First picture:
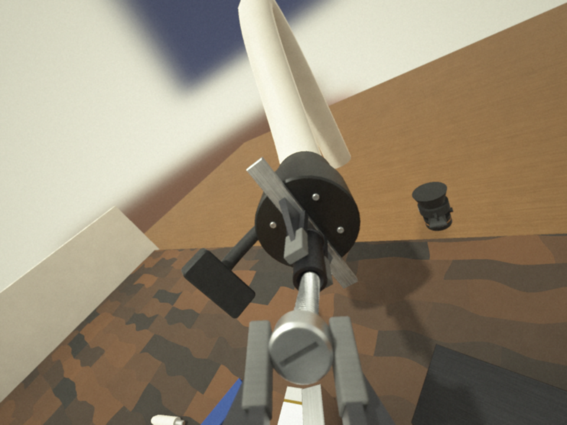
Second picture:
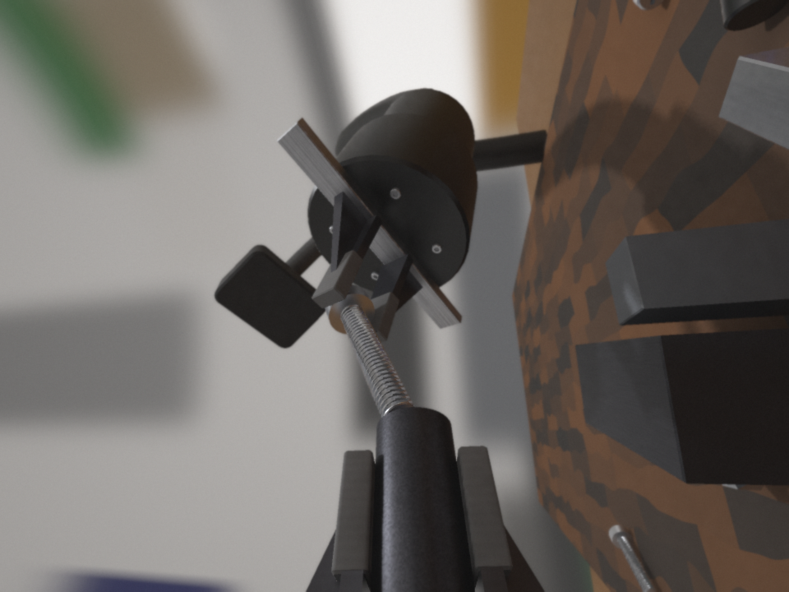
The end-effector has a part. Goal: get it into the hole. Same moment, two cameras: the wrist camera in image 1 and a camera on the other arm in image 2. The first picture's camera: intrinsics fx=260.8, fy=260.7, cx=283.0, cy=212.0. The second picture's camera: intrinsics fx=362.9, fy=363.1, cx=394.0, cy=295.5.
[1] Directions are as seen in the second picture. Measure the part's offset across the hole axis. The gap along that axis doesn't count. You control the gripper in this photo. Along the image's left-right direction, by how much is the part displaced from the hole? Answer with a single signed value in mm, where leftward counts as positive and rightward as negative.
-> +4 mm
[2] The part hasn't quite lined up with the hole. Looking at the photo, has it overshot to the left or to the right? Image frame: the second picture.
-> It has overshot to the left.
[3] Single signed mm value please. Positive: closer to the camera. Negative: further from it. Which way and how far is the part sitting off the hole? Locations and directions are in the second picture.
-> -3
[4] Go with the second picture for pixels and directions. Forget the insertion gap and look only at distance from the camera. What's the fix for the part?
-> Move it toward the camera.
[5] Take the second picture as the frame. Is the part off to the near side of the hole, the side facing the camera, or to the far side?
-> far
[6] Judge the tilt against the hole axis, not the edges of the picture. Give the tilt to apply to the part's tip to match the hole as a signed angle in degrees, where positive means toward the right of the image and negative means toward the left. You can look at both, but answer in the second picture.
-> -20°
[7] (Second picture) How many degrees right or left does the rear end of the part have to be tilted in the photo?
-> 20° right.
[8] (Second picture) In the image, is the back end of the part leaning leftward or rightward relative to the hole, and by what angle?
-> Leftward, 20°
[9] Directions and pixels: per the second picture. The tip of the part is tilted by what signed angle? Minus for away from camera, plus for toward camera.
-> +8°
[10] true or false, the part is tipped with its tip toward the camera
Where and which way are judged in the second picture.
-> true
